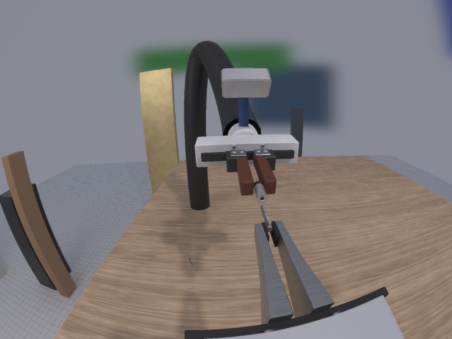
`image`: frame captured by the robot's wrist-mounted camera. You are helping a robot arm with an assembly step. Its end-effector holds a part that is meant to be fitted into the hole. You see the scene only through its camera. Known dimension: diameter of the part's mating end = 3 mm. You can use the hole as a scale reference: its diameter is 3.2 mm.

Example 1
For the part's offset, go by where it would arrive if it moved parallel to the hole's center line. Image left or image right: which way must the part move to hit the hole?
Image right

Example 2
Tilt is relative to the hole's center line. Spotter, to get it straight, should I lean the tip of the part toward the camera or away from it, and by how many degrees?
Away from the camera, 5°

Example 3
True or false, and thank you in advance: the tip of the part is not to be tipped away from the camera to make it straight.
False
